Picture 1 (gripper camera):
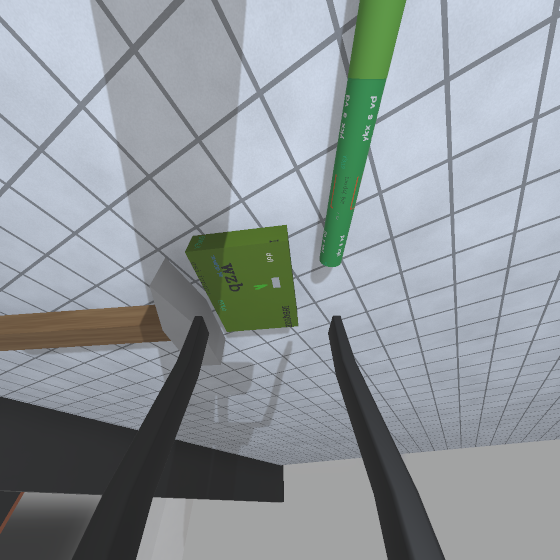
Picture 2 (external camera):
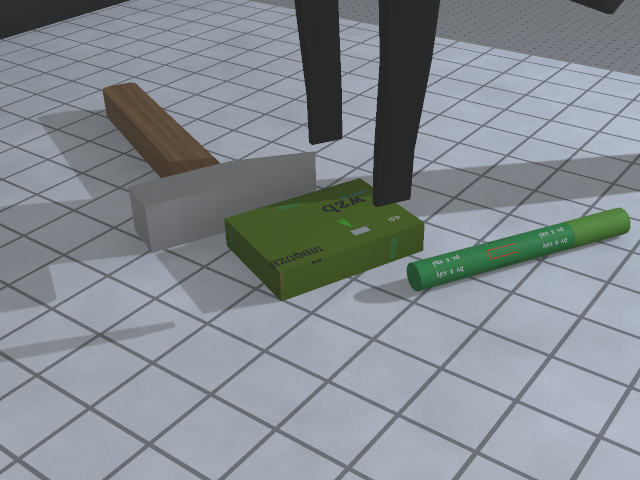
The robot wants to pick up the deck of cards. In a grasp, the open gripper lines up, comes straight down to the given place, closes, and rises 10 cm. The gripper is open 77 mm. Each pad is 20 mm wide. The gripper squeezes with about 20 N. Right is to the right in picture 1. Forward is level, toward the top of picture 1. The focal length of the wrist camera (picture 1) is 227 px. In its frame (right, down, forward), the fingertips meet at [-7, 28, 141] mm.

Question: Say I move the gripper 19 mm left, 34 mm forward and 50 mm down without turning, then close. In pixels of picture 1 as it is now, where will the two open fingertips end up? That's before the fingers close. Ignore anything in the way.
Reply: [182, 234] and [297, 234]

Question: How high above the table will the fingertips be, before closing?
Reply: 6 mm

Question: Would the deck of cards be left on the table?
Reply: No.

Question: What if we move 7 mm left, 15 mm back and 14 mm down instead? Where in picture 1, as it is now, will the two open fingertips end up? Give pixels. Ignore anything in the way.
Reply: [205, 320] and [313, 320]

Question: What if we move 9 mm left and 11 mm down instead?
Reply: [195, 312] and [313, 311]

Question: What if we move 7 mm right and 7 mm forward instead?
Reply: [215, 318] and [343, 318]

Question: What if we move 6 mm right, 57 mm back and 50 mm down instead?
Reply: [237, 315] and [318, 314]
